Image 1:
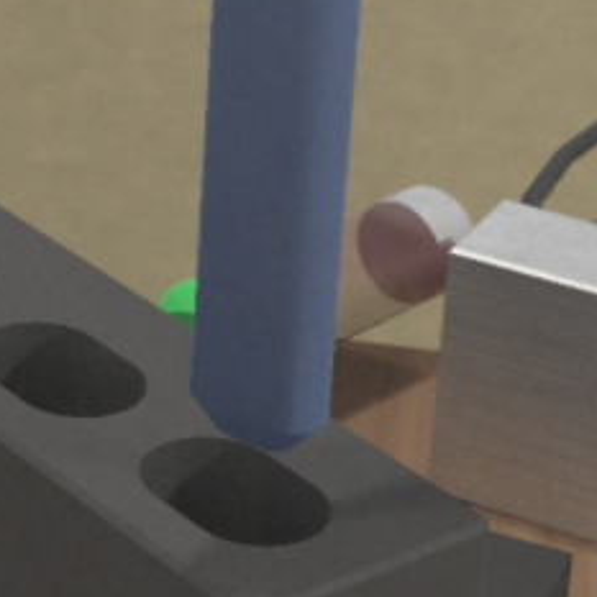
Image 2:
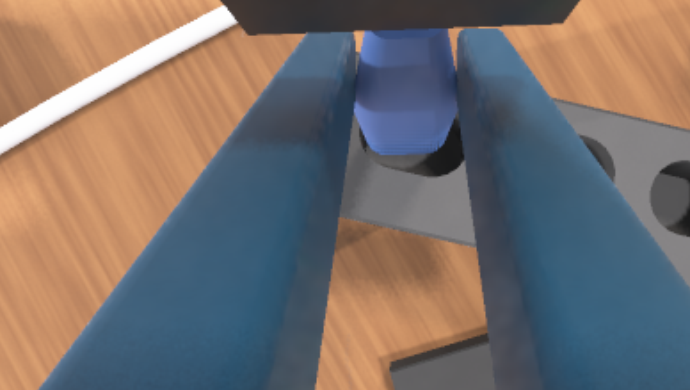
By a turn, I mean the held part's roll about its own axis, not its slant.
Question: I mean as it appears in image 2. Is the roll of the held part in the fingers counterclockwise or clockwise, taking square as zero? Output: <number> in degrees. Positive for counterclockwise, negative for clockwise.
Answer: 3
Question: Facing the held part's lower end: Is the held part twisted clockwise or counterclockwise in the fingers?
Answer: clockwise
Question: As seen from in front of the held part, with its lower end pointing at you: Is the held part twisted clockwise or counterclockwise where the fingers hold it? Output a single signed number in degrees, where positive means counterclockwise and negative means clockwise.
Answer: -3
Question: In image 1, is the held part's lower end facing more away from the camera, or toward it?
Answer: away
